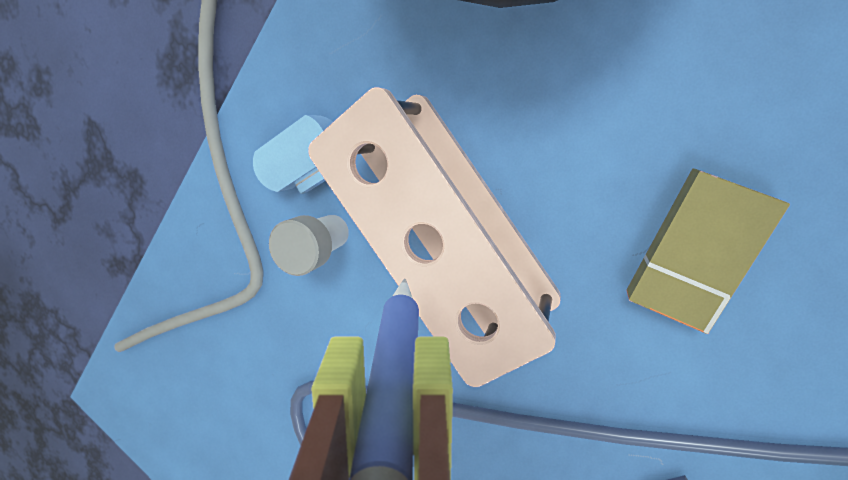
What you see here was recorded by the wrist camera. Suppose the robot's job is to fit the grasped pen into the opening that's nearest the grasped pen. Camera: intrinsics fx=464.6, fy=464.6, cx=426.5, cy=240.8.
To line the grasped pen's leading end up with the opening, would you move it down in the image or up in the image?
up
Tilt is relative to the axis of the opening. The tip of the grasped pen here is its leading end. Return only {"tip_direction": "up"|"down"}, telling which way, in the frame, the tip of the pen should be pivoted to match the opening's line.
{"tip_direction": "down"}
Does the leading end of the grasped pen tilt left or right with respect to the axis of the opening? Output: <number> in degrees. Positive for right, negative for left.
-18
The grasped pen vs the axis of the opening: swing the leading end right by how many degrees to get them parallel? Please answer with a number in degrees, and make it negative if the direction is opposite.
18
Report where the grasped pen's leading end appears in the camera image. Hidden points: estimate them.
(404, 279)
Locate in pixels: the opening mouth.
(422, 244)
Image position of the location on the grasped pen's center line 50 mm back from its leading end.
(393, 375)
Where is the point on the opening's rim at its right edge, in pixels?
(442, 246)
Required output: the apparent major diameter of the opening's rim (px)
41 px
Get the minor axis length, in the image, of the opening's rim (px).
37 px
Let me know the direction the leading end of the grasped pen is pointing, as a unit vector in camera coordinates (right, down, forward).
[0.00, -0.31, 0.95]
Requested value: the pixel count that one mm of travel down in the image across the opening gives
2.7
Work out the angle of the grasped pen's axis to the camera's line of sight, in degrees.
23°
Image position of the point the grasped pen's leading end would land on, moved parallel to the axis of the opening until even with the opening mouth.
(431, 256)
